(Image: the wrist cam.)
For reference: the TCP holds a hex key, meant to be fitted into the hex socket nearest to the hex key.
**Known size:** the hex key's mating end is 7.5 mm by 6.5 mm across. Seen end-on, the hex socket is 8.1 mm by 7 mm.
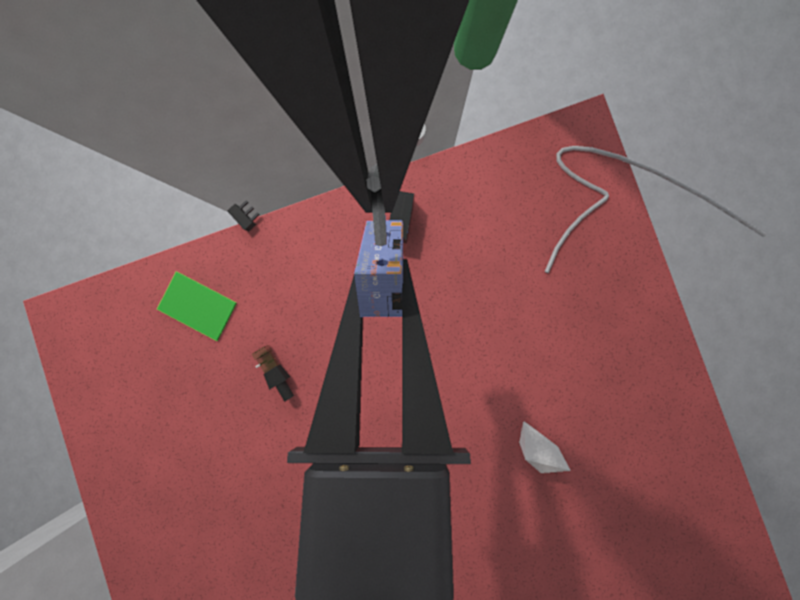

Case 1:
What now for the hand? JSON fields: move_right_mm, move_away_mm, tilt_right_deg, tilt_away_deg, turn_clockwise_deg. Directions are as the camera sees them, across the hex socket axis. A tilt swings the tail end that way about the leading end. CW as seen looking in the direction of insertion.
{"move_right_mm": 0.0, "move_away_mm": 0.0, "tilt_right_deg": 0, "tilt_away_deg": 0, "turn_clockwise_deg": 0}
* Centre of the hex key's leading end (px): (381, 243)
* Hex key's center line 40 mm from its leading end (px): (376, 170)
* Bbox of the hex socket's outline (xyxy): [376, 258, 388, 265]
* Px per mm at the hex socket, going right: 1.7
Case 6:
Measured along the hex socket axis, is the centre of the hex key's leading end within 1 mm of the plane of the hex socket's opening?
No
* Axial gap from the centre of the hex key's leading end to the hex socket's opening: 12 mm
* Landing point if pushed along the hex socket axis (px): (382, 262)
